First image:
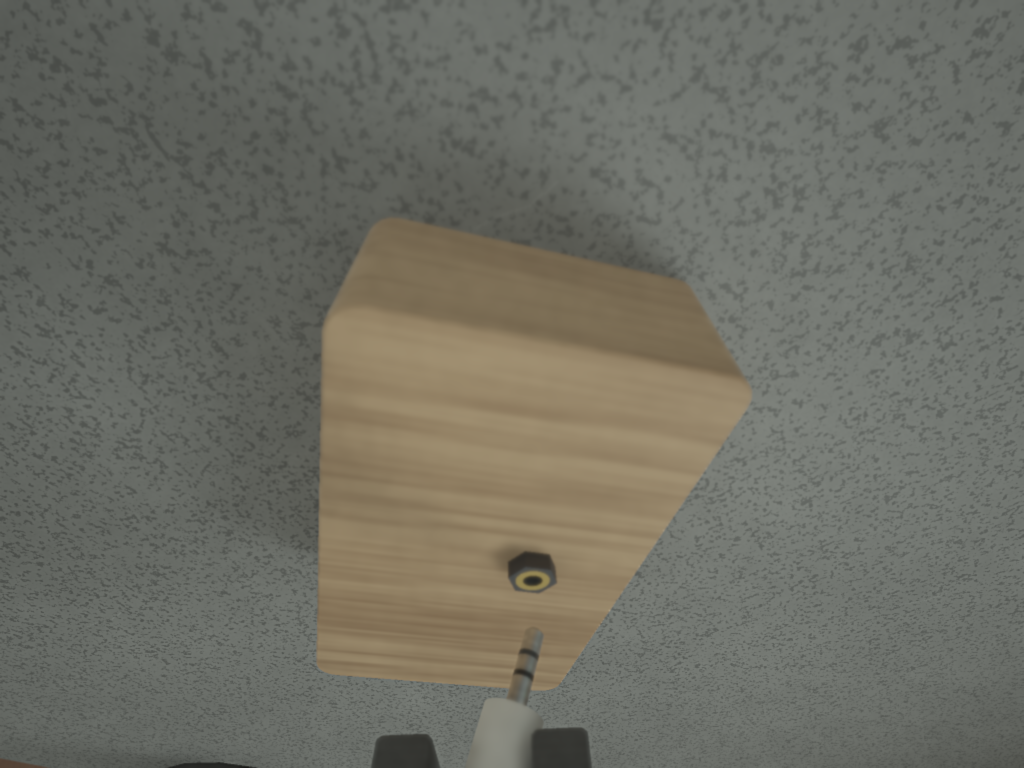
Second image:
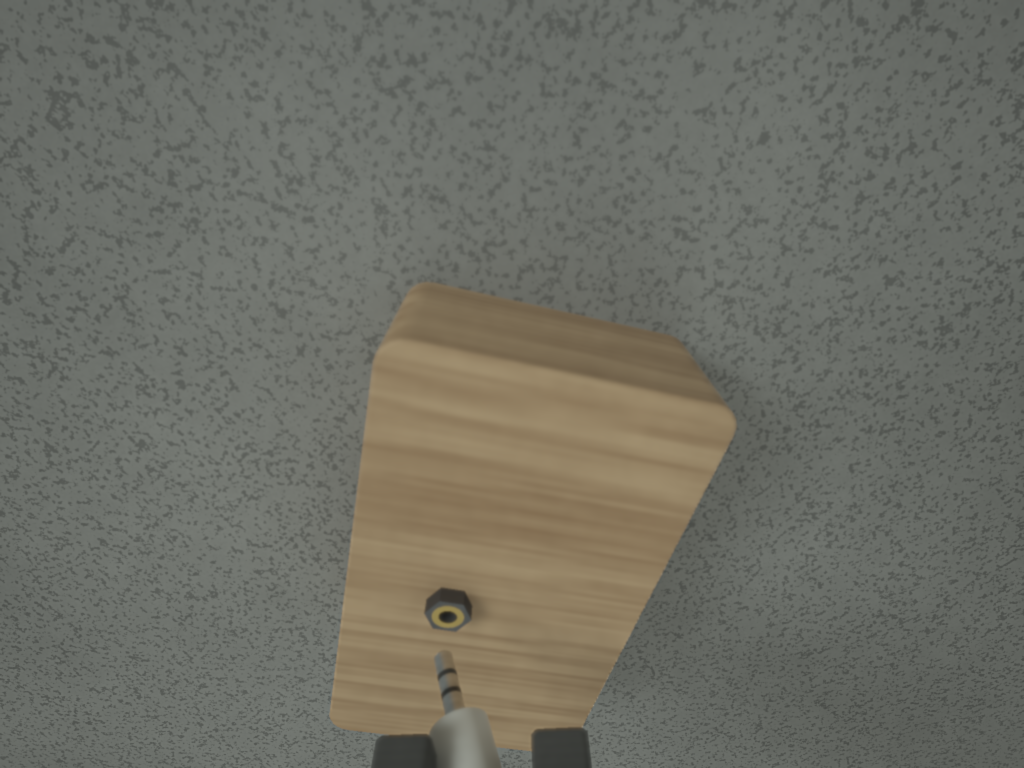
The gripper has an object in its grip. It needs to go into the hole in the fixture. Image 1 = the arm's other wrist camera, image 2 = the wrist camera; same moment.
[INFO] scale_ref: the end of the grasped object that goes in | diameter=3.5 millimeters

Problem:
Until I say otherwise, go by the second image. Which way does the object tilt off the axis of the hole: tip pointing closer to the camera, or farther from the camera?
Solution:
farther

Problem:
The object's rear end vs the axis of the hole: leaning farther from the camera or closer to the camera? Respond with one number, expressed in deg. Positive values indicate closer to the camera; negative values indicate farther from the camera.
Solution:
3
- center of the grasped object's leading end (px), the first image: (535, 630)
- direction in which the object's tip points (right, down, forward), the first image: [0.28, -0.61, 0.75]
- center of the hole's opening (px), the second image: (447, 616)

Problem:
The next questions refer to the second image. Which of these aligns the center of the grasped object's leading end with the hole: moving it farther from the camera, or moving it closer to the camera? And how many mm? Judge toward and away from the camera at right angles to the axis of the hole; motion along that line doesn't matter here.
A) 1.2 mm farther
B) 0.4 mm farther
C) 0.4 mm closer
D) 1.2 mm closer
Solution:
A
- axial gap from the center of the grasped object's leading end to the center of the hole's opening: 9.2 mm
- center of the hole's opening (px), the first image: (532, 580)
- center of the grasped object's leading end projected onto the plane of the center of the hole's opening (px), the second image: (447, 612)
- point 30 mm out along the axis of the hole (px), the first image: (542, 763)
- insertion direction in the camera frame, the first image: [-0.02, -0.62, 0.79]
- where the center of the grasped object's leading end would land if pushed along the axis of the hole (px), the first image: (532, 584)
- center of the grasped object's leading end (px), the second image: (442, 654)

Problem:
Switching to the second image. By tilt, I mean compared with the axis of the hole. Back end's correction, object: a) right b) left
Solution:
b
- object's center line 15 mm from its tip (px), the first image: (511, 719)
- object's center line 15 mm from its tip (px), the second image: (460, 733)
